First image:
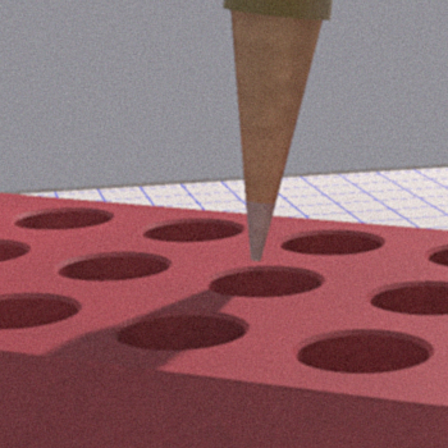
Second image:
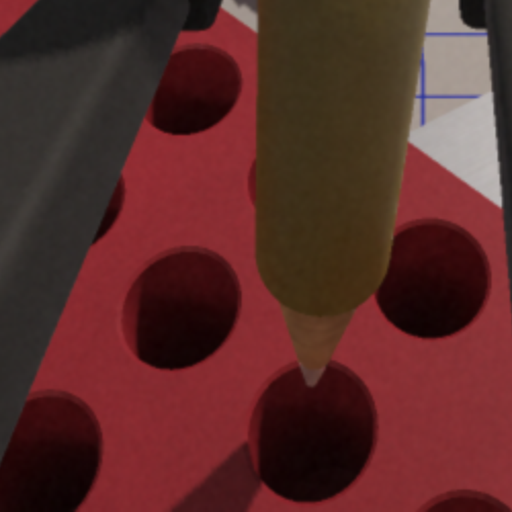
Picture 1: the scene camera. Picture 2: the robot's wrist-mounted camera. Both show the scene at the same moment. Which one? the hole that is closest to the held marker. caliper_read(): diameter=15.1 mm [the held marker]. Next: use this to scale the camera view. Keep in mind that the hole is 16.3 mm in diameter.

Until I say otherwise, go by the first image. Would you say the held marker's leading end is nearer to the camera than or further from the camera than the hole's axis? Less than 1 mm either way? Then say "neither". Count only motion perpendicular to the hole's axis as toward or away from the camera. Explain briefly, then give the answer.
The first image: bottom at (255, 259), hole at (264, 280)
The second image: bottom at (311, 380), hole at (310, 428)
Let g be the gap along the axis, d the offset away from the first image's camera, and s the offset to the right in the first image
s ≈ -1.2 mm
In the first image it looks 3.1 mm out along the axis: 0.96 g + 0.26 d = 3.1
In the second image it looks 5.3 mm out along the axis: 0.35 g + 0.82 d - 0.46 s = 5.3
Solving: g = 1.9 mm, d = 5.0 mm
Answer: Further

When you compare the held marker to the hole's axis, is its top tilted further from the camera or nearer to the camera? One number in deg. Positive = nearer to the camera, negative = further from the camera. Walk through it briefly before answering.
Bottom at (255, 259)
30 mm back along its center line: (273, 52)
If it were straight, that would be at (249, 51)
The difference has a component of 0.6 px further from the camera
At about 0.77 px/mm, that's 0.6 / 0.77 = 0.8 mm
Its top leans asin(0.8 / 30) = 2° that way, so its bottom points nearer to the camera
Answer: -2
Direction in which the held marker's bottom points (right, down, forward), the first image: [-0.11, 0.96, 0.27]
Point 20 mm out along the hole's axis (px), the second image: (296, 361)
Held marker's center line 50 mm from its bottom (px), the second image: (328, 178)
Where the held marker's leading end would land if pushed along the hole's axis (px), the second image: (312, 386)
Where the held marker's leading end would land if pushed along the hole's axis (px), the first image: (256, 272)
